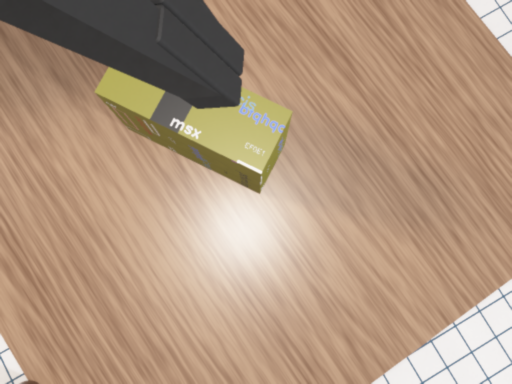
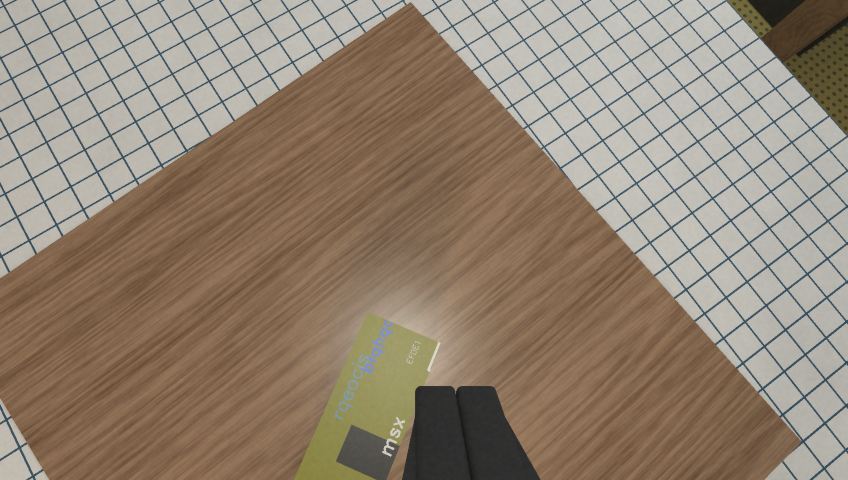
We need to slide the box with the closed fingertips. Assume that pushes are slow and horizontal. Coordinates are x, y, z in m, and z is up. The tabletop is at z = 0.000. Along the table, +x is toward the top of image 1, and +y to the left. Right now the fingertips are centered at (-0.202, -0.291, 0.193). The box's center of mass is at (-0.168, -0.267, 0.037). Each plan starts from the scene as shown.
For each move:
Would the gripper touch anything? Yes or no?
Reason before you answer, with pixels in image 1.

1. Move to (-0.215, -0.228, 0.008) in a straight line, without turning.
Path of the gripper's tip: (220, 79) to (145, 202)
Height above the table: 0.193 m to 0.008 m
Nothing is in the way.
Answer: No

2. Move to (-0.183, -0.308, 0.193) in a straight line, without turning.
Path of the gripper's tip: (220, 79) to (278, 17)
Height above the table: 0.193 m to 0.193 m
Nothing is in the way.
Answer: No
